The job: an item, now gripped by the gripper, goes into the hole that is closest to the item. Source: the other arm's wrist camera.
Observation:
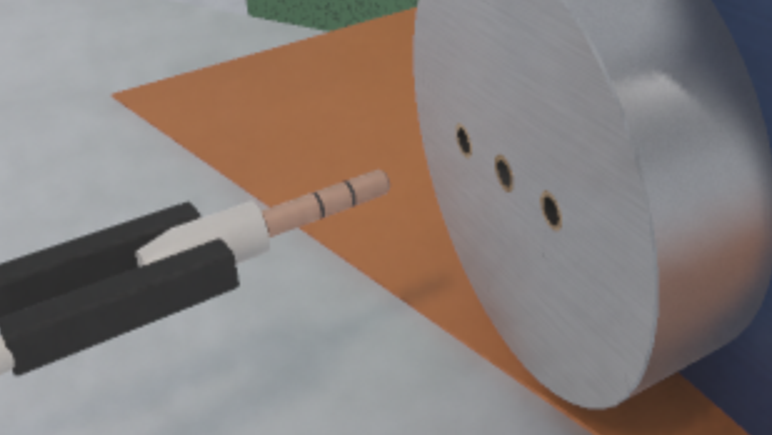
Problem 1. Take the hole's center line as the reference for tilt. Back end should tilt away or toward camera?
away

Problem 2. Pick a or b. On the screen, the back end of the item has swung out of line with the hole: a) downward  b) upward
a

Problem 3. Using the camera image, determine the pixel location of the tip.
(386, 180)

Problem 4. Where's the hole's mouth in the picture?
(463, 140)

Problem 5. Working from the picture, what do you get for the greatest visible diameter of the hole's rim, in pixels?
27 px

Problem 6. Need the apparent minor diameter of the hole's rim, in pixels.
10 px

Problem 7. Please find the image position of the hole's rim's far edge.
(458, 142)

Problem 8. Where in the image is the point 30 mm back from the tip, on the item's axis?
(258, 226)

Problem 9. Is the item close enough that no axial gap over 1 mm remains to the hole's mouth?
No

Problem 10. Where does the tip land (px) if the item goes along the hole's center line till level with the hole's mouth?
(466, 154)

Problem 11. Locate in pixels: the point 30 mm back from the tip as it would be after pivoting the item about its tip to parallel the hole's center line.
(255, 222)
